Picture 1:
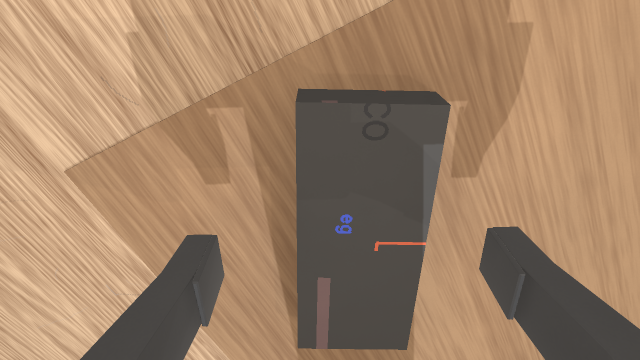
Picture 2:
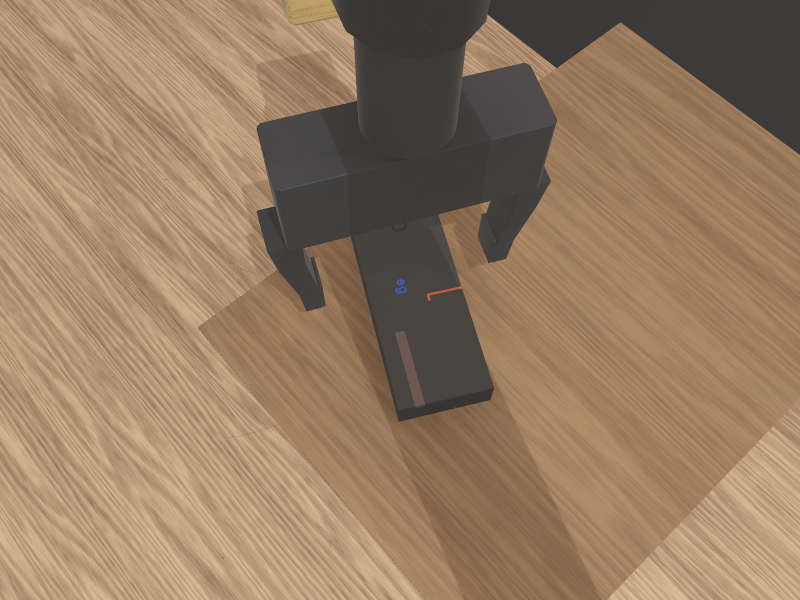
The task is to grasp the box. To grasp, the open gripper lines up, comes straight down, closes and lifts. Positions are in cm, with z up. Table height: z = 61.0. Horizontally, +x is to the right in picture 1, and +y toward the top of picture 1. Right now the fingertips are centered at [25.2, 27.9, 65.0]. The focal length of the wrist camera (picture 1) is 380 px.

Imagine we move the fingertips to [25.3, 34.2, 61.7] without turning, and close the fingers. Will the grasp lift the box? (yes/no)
no

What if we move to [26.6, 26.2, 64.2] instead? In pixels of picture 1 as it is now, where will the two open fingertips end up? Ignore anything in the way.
[262, 274] and [499, 268]

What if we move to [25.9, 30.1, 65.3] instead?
[230, 212] and [515, 204]
